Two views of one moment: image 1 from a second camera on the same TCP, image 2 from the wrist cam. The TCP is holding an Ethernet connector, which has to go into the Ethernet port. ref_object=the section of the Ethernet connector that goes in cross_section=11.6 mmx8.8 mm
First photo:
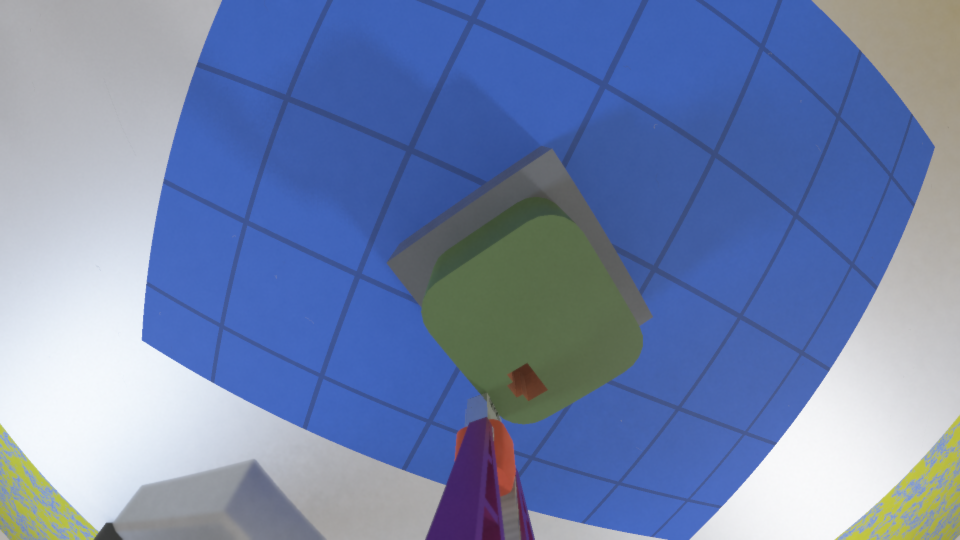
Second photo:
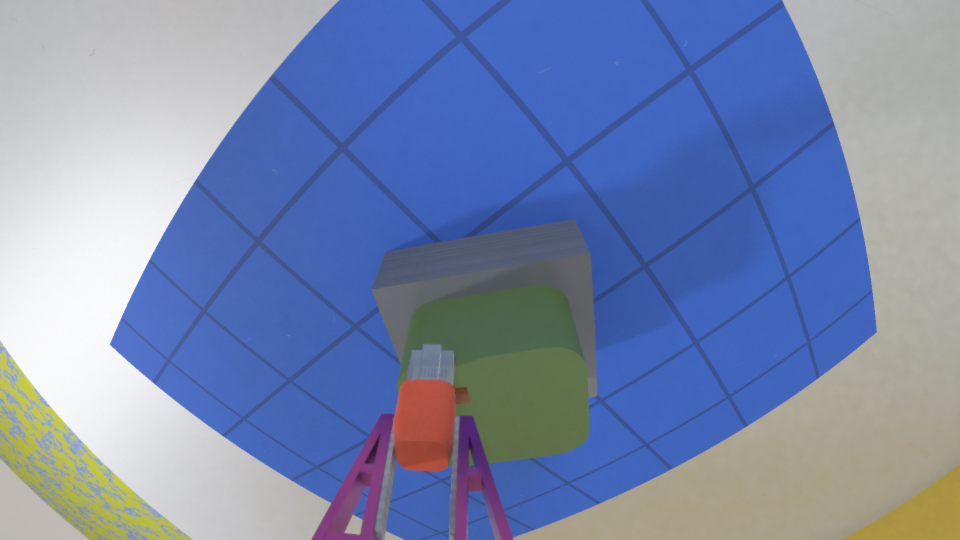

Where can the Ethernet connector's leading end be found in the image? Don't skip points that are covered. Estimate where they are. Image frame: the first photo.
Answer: (484, 409)
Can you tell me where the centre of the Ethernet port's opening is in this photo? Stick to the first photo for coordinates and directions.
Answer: (527, 382)
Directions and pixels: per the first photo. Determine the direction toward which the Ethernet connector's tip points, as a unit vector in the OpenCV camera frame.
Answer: [0.00, -0.31, 0.95]
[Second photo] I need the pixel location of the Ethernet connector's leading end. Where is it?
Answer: (433, 358)
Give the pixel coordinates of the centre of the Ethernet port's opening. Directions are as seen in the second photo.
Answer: (449, 397)
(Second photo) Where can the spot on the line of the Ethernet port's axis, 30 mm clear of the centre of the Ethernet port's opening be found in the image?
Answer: (443, 480)
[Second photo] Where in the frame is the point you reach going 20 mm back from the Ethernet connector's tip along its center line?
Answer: (426, 412)
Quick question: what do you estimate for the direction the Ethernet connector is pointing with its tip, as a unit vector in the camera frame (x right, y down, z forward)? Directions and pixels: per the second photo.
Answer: [0.00, -0.51, 0.86]
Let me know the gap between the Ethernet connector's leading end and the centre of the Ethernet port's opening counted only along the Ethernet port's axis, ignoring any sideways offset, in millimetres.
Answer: 0.2 mm
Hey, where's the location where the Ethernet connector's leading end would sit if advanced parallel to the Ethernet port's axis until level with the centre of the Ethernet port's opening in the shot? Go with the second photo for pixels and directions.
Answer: (433, 358)
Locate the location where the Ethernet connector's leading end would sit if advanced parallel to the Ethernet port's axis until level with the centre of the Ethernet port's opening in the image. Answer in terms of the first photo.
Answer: (484, 408)
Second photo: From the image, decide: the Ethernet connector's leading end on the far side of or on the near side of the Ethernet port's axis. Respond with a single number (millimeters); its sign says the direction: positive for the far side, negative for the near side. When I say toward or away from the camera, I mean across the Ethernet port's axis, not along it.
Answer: -15.5
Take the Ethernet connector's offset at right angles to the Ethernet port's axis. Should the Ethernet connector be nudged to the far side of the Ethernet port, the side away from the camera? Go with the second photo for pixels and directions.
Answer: Yes
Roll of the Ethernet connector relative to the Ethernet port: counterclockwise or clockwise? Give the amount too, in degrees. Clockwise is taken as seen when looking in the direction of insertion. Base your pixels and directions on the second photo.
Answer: Clockwise, 10.9°
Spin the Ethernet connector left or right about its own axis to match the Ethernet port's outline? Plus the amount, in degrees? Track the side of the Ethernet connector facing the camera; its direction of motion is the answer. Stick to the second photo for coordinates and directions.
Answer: Left, 10.9°
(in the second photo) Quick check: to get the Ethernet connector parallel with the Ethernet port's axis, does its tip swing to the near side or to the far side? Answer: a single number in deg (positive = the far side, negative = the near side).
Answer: -0.1
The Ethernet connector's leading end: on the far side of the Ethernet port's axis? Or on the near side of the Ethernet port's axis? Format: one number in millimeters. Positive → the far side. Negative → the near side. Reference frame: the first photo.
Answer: 8.5
